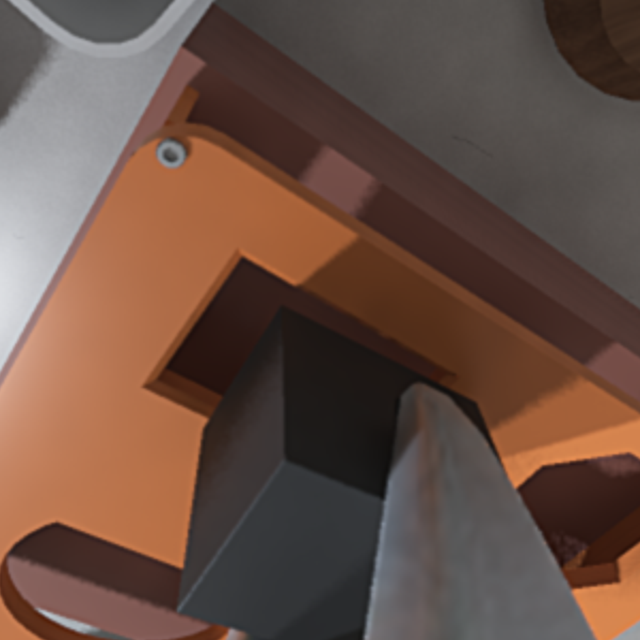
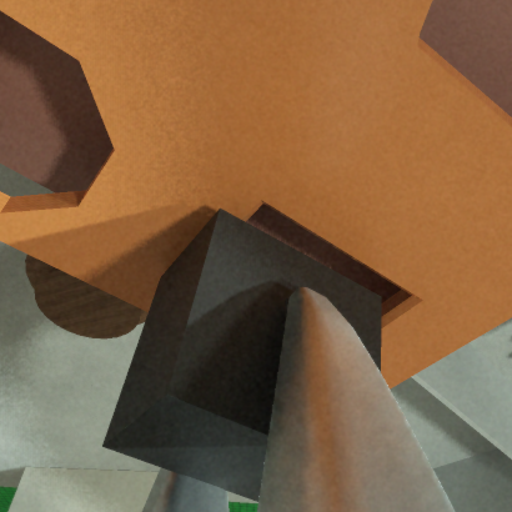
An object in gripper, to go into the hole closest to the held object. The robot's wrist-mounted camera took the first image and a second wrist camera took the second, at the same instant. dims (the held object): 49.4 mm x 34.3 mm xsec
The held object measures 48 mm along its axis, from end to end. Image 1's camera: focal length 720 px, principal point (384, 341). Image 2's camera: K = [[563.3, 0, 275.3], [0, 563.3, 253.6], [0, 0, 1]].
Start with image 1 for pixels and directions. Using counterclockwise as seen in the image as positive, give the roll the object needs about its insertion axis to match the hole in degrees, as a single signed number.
-2.8
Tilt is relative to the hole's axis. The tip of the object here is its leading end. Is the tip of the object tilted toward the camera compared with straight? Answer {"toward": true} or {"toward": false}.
{"toward": false}
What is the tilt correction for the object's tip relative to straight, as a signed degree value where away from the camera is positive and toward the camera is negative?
-5.1°
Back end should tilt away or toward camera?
away
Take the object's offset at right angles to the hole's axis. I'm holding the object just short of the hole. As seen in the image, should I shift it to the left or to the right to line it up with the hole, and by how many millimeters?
To the left, 9 mm
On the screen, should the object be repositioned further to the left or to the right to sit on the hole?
It should be repositioned further to the left.
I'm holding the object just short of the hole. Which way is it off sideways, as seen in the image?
Right.
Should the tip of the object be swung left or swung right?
It should be swung right.
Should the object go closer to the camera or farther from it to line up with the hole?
Closer
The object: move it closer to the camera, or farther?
Closer
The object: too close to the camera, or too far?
Too far
